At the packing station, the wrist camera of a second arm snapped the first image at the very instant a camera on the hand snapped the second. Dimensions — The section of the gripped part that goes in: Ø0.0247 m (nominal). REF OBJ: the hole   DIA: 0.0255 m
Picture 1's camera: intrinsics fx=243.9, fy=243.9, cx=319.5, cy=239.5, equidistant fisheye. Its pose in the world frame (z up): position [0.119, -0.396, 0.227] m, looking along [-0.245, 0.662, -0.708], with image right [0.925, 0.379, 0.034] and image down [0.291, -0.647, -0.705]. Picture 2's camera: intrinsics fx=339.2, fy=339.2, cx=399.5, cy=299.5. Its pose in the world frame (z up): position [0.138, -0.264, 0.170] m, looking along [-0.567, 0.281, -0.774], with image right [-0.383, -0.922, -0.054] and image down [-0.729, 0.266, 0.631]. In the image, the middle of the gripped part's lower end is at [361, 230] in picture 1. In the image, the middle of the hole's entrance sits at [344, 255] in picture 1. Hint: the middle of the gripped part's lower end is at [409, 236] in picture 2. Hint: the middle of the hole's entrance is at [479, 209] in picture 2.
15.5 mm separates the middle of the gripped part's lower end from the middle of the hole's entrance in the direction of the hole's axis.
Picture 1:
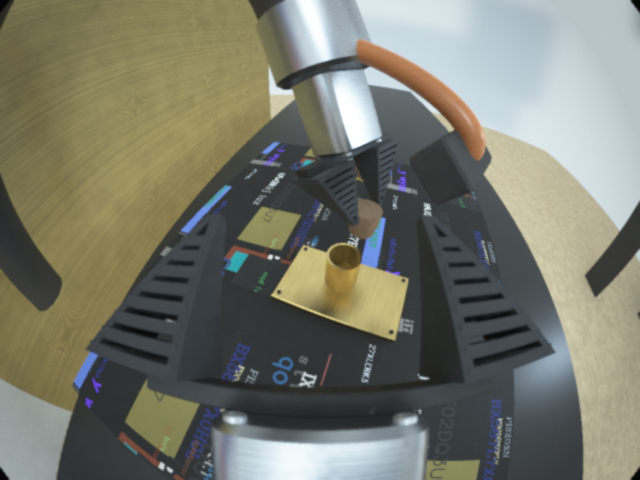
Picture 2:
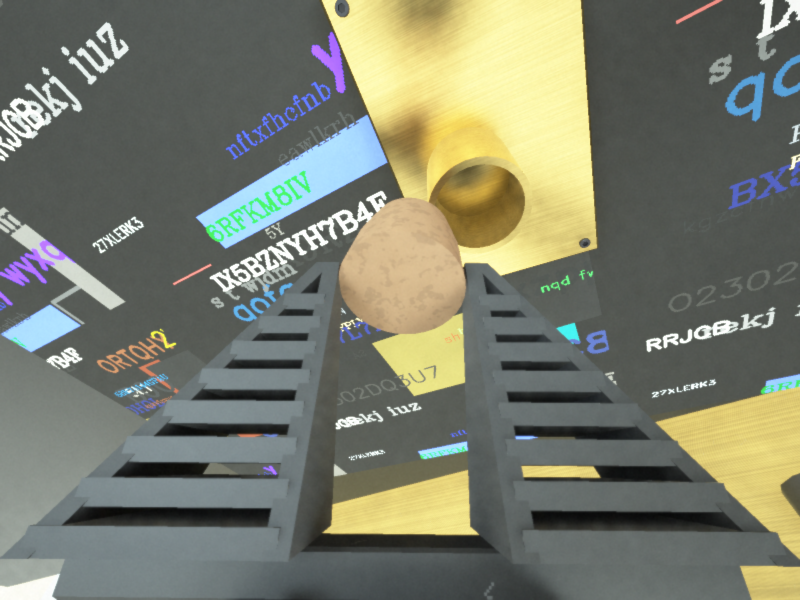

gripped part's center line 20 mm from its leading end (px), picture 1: [365, 211]
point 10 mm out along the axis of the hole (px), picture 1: [345, 247]
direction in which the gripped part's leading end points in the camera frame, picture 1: [-0.07, 0.73, 0.68]
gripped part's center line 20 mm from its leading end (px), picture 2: [402, 281]
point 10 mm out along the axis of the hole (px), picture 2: [484, 225]
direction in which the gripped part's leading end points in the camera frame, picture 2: [0.10, -0.63, 0.77]
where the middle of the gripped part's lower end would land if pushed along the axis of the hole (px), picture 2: [411, 210]
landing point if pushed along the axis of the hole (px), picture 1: [358, 243]

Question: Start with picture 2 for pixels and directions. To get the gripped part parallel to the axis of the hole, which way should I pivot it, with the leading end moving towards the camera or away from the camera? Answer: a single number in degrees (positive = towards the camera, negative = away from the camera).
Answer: 1

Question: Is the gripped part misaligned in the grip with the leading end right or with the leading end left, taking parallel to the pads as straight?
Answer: right

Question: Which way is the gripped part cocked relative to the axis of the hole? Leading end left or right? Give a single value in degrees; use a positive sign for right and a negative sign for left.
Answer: 3

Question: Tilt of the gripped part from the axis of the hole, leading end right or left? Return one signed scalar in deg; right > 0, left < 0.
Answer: 3

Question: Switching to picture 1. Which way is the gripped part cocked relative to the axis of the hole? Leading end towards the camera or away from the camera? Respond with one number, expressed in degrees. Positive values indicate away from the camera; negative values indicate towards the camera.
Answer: -2
